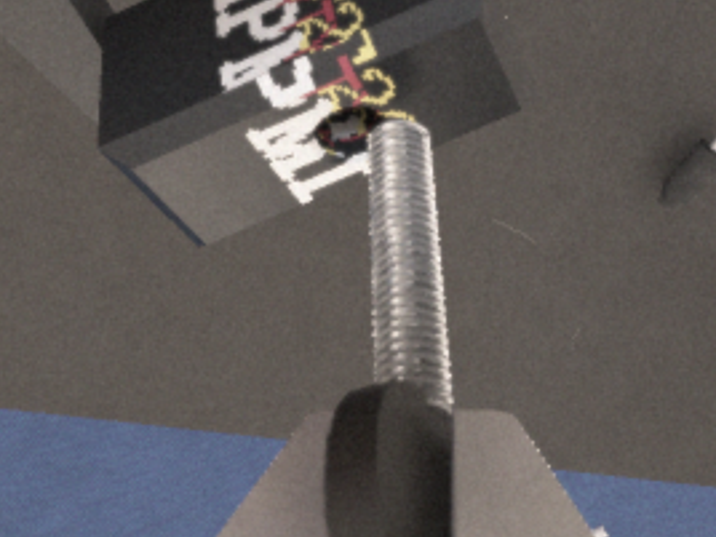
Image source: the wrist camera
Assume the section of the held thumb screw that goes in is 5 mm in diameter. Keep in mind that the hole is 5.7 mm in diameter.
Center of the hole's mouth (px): (351, 136)
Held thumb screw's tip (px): (398, 139)
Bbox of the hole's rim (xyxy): [316, 110, 386, 160]
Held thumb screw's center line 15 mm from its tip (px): (408, 307)
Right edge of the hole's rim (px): (386, 127)
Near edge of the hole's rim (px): (345, 111)
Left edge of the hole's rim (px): (317, 144)
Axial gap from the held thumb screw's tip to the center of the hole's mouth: 3.3 mm
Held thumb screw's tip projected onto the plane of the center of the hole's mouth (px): (391, 110)
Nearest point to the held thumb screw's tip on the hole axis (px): (358, 165)

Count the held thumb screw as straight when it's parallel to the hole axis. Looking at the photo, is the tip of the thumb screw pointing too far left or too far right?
It's pointing too far right.

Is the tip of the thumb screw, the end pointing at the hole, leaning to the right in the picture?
Yes

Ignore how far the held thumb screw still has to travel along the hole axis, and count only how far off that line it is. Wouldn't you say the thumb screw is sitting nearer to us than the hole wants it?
Yes

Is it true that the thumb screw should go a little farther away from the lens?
Yes

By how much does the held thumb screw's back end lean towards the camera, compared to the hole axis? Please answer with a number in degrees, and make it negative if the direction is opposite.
-1
